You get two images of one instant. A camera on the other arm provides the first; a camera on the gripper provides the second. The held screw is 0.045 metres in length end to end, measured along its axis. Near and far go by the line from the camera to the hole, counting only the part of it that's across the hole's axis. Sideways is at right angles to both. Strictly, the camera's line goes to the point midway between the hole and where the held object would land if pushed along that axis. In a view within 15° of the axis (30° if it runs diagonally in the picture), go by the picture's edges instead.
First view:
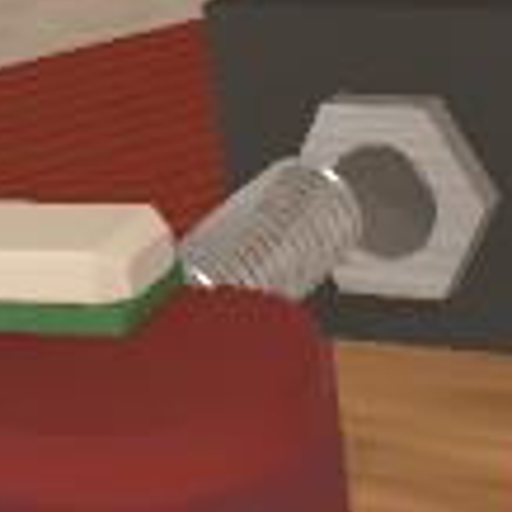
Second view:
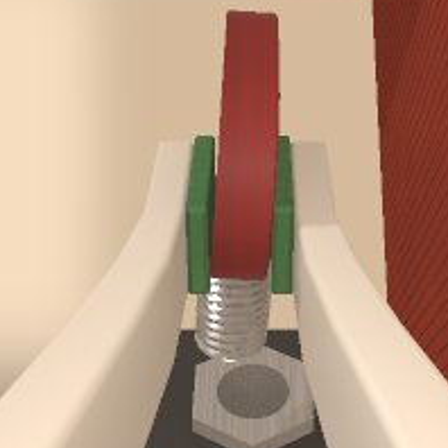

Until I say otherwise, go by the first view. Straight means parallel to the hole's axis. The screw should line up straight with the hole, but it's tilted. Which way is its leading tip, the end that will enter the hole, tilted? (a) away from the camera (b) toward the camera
b

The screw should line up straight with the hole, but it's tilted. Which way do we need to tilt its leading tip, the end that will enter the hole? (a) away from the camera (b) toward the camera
a

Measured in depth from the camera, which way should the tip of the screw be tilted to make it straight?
Away from the camera

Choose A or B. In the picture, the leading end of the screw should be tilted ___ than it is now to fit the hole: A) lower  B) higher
A

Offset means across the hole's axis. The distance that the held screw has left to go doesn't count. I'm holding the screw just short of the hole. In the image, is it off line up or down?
up
